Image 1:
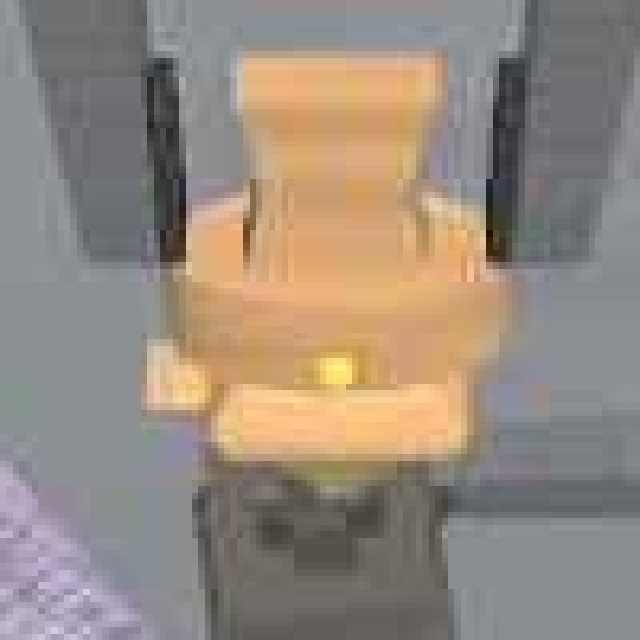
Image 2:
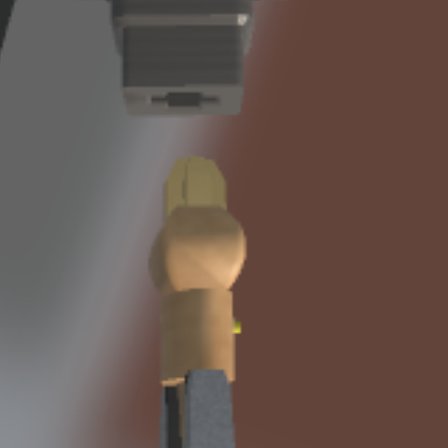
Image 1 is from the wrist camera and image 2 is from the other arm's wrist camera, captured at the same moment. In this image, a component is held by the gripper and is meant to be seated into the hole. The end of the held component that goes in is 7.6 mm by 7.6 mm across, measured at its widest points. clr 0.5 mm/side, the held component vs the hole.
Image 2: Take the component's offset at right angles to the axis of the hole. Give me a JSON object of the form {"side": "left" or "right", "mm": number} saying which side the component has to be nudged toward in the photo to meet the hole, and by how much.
{"side": "left", "mm": 1}
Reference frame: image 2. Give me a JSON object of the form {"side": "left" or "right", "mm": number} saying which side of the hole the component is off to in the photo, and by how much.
{"side": "right", "mm": 1}
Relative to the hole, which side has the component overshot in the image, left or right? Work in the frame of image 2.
Right
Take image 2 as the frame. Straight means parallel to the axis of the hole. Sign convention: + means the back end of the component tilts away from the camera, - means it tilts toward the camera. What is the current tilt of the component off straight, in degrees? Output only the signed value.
-2
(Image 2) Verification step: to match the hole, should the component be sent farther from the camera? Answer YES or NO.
YES
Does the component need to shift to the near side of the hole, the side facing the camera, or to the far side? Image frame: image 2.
far
